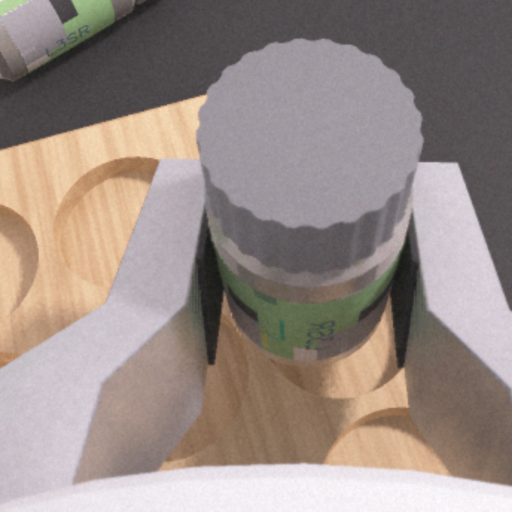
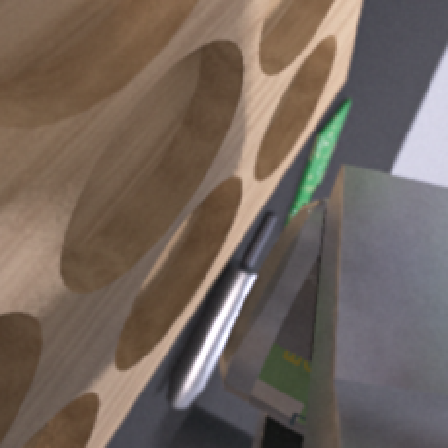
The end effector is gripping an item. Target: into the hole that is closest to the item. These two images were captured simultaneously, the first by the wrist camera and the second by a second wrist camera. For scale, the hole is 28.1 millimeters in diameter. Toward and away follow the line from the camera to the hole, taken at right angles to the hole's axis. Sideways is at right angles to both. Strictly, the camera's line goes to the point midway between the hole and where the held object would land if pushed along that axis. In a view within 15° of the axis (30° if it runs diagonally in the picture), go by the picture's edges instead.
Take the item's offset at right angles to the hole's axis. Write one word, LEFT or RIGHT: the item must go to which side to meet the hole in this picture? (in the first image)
RIGHT

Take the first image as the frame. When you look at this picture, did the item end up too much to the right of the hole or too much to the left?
left
